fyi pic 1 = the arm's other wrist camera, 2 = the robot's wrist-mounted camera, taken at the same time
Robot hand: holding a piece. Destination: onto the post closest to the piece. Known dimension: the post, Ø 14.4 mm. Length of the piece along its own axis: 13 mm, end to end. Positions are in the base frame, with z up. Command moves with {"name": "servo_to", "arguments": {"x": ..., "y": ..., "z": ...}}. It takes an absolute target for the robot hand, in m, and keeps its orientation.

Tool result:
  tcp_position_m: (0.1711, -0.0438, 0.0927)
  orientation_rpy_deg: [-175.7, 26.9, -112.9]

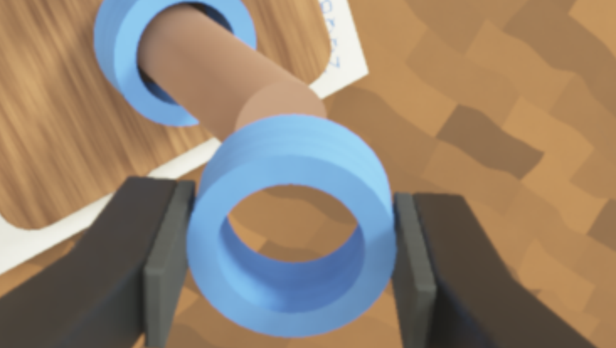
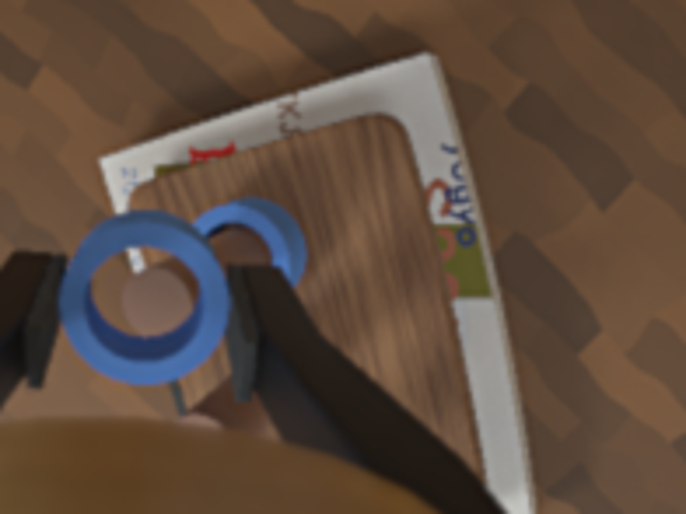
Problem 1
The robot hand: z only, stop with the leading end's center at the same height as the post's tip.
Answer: {"name": "servo_to", "arguments": {"x": 0.1711, "y": -0.0438, "z": 0.0830}}

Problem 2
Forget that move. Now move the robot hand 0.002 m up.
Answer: {"name": "servo_to", "arguments": {"x": 0.1711, "y": -0.0438, "z": 0.0947}}
